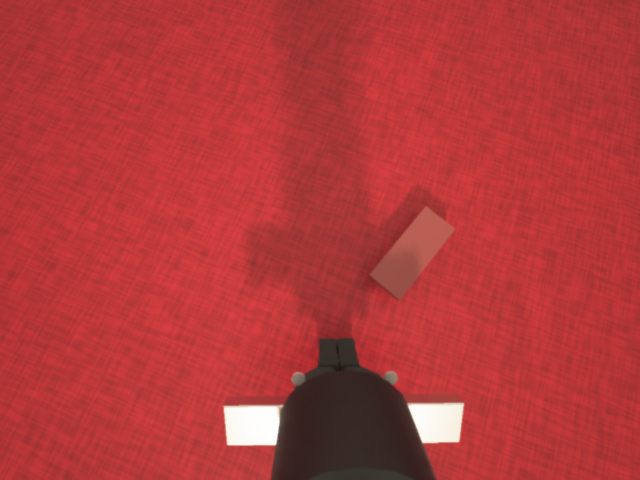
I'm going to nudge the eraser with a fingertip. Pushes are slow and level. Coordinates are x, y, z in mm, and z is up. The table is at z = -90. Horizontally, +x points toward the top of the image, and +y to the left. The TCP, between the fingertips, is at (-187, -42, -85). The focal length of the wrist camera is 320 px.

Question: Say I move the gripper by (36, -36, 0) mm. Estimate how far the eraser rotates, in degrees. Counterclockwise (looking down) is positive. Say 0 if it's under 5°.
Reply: 14
